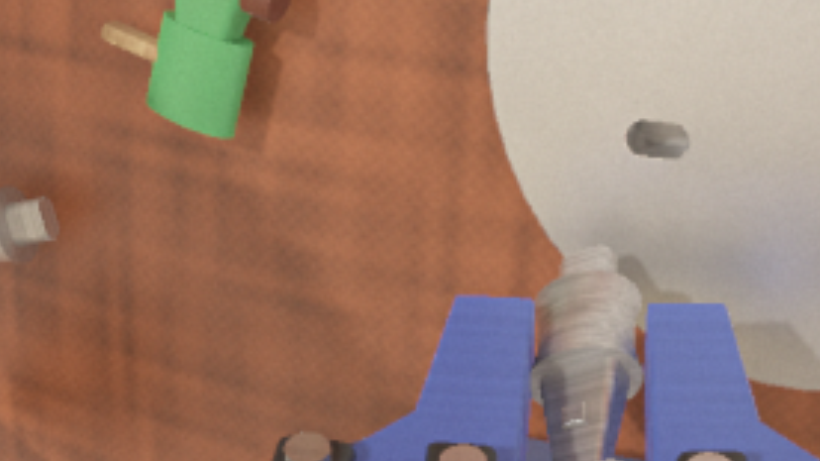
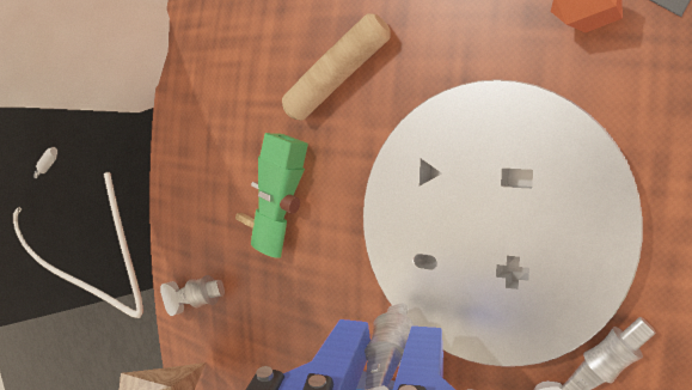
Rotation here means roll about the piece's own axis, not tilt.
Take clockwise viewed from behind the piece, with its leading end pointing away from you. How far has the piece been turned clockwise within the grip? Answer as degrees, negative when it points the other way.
-26

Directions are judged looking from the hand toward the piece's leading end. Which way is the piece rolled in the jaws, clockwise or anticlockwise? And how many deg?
anticlockwise, 26 deg

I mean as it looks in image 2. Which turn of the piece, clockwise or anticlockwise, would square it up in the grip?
clockwise

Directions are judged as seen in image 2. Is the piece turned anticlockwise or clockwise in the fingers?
anticlockwise

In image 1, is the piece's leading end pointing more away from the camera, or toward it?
away
